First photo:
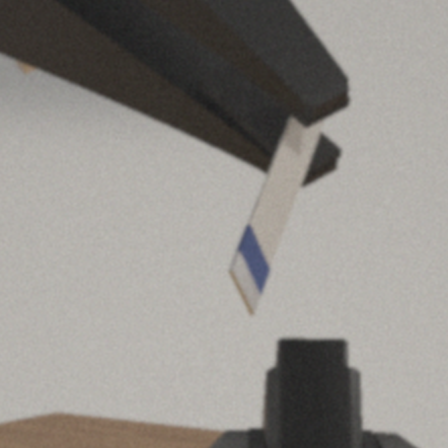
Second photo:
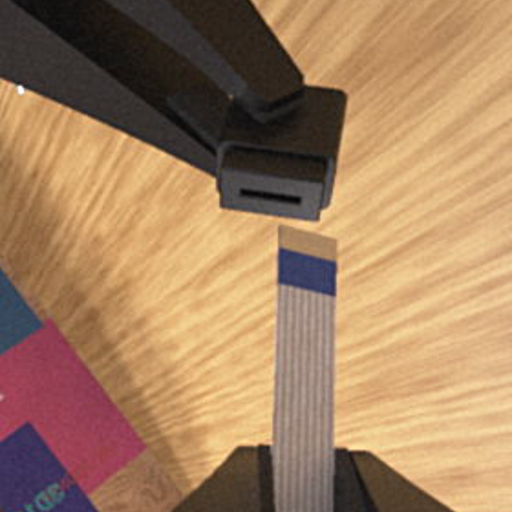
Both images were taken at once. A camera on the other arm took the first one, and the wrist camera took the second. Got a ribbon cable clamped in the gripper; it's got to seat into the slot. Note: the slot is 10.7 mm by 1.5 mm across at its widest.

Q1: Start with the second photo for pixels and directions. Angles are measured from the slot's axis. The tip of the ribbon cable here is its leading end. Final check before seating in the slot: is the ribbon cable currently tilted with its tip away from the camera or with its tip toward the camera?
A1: It is tilted with its tip 15° toward the camera.
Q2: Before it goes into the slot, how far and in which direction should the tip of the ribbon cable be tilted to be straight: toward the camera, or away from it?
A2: 15° away from the camera
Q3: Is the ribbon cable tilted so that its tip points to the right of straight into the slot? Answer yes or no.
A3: no
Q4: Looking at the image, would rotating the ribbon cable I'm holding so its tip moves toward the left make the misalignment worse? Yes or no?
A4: Yes
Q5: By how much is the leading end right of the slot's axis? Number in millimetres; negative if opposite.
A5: 7
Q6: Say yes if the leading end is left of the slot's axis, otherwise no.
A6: no
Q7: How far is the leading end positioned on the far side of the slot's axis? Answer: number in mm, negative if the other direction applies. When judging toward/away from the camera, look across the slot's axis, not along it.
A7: -10
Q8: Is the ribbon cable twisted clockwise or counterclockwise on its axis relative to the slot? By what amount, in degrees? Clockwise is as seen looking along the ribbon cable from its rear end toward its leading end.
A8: clockwise, 23 degrees
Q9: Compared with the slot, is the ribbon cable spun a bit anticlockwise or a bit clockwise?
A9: clockwise
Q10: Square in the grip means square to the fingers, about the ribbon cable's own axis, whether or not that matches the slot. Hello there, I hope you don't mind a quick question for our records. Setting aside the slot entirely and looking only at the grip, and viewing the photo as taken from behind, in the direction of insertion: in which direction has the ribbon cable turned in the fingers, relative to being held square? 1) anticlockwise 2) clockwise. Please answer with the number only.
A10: 2
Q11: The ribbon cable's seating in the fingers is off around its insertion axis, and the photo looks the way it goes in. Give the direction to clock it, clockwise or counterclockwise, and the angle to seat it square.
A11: counterclockwise, 23°
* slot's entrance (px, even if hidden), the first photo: [307, 369]
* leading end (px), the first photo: [241, 293]
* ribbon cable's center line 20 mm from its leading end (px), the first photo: [274, 205]
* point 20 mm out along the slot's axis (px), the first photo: [306, 251]
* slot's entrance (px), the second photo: [270, 196]
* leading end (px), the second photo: [308, 232]
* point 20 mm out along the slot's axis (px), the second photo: [252, 279]
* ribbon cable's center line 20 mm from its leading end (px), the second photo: [305, 351]
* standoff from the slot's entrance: 18 mm
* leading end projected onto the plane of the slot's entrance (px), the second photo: [321, 158]
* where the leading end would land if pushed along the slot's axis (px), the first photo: [239, 393]
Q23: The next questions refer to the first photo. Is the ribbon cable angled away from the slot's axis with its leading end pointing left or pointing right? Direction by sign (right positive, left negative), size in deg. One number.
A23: -15
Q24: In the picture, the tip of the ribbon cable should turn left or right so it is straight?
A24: right
